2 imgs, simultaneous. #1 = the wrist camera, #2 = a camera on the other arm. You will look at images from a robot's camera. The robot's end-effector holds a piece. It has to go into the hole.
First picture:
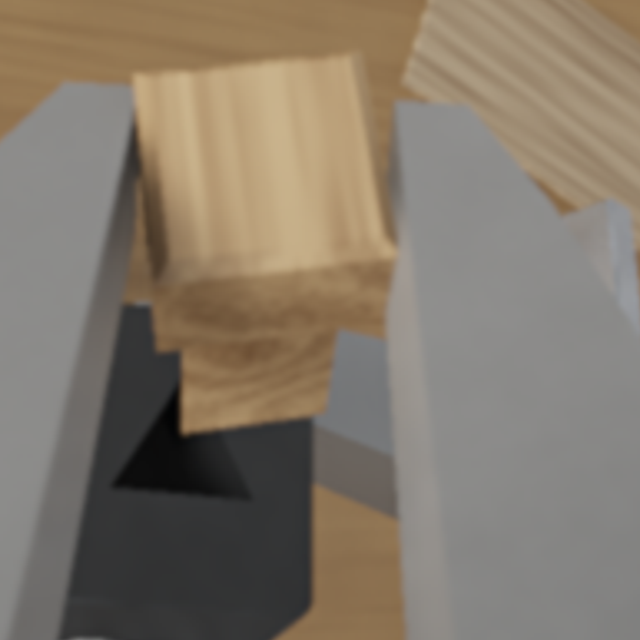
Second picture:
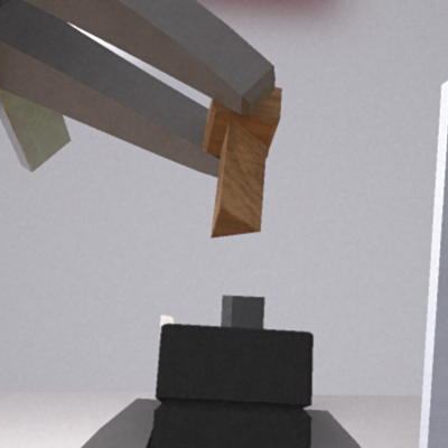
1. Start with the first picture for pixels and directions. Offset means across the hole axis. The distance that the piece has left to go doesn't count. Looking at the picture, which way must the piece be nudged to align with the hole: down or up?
Up

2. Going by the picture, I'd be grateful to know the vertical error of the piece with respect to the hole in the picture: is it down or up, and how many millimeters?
Down, 2 mm

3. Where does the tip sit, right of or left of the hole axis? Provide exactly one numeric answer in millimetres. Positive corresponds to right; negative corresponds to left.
-1

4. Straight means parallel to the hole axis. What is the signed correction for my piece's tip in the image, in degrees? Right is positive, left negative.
-15°

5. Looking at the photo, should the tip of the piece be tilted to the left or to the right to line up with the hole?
To the left.

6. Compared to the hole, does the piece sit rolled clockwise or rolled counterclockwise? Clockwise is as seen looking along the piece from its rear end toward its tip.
counterclockwise

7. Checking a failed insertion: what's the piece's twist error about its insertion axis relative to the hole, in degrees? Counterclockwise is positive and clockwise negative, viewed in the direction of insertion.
8°

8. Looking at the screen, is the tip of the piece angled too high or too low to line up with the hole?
Too low

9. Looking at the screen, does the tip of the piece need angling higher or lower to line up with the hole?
Higher
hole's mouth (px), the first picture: (184, 451)
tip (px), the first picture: (249, 384)
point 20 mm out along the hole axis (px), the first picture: (249, 369)
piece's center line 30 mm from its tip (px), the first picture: (261, 190)
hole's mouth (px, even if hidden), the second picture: (235, 339)
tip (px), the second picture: (230, 226)
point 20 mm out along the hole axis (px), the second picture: (241, 238)
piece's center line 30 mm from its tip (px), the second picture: (241, 117)
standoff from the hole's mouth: 23 mm
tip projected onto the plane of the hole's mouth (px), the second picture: (223, 339)
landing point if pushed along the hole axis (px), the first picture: (174, 476)

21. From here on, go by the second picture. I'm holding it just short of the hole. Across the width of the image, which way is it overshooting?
To the left.
